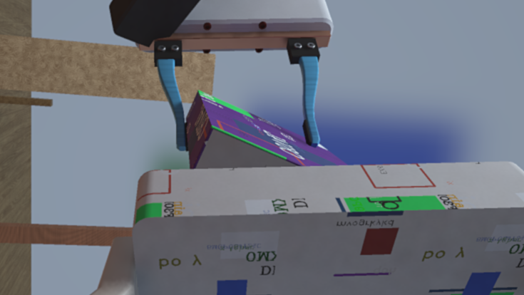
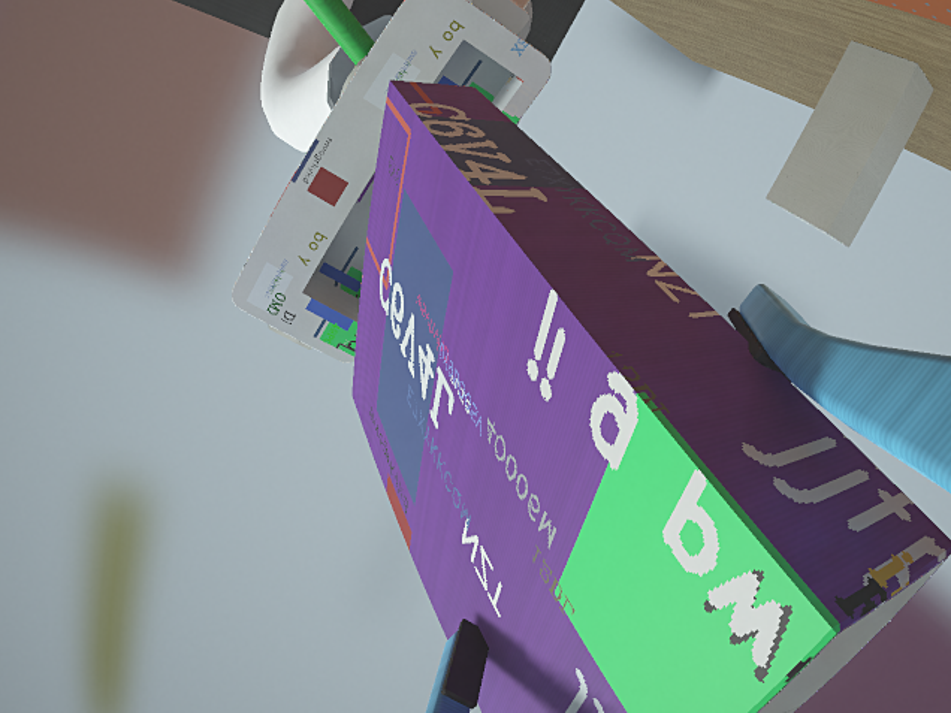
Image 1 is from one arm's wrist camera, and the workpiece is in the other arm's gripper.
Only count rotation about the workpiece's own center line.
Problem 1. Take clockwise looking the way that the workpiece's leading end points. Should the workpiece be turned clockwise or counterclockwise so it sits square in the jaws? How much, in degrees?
Clockwise, 25 degrees
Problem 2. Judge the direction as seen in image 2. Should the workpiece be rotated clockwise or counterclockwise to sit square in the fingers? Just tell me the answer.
Clockwise
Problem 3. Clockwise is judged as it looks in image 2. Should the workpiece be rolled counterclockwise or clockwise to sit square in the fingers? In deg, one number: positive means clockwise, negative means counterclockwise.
+25
